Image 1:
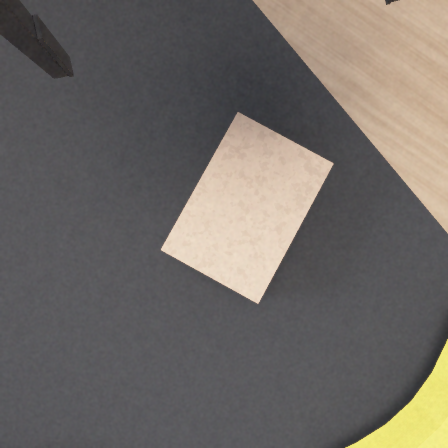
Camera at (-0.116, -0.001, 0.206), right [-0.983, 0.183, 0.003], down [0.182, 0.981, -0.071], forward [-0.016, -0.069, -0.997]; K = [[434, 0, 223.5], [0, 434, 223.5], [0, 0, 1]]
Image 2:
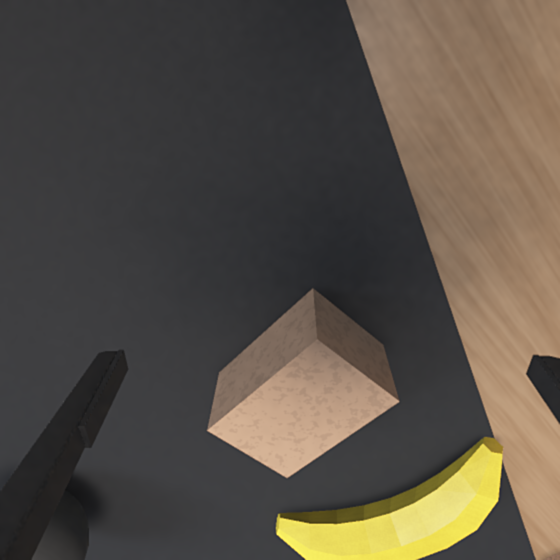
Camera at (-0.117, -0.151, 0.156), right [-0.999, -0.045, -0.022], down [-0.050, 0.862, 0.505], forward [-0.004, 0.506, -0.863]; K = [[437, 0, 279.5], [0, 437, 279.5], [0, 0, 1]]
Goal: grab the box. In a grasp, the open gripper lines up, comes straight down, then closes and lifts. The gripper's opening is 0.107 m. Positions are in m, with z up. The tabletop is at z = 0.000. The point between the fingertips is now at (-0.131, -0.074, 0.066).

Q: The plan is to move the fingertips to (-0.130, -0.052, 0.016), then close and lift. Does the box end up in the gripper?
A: No.
